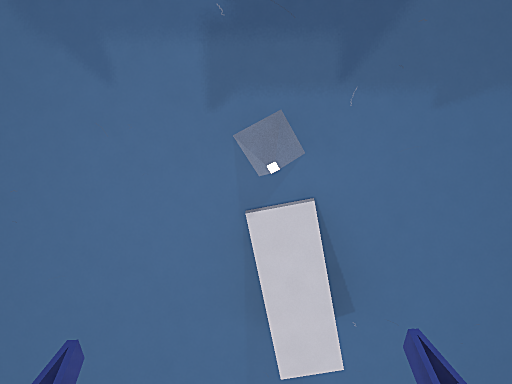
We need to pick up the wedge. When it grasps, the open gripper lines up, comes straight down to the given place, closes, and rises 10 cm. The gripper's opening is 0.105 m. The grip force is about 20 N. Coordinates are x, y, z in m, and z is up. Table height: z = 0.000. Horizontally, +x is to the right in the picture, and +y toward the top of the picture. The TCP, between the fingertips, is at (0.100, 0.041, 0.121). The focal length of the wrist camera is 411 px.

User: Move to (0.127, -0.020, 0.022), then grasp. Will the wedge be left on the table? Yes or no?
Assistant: Yes

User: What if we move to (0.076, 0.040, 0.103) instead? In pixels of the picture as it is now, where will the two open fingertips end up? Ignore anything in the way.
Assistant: (28, 309) and (321, 301)

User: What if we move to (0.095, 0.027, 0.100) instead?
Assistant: (93, 325) and (366, 316)
